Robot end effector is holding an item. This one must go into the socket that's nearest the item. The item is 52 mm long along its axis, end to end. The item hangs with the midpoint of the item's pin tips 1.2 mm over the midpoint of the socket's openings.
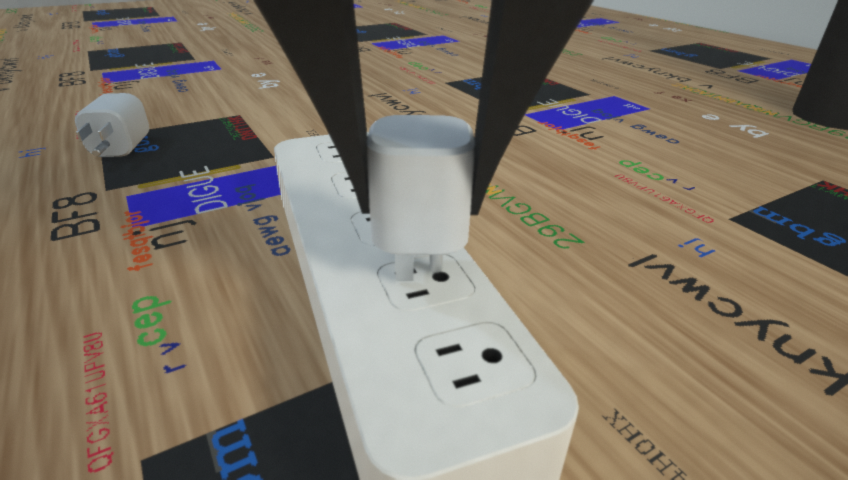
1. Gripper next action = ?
Twist the item 20° anticlockwise, as seen from its top. Move the item 2 mm to the right and 5 mm nearer to the camera. Then slide it straight in.

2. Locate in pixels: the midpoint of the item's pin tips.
(419, 269)

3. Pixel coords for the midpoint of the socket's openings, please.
(425, 280)

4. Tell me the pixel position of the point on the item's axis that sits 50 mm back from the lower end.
(420, 137)

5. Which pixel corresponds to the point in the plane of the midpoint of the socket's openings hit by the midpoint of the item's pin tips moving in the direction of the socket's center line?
(419, 272)

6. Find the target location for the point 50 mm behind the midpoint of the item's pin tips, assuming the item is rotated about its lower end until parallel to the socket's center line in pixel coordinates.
(420, 137)

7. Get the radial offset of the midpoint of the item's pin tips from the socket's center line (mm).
5 mm
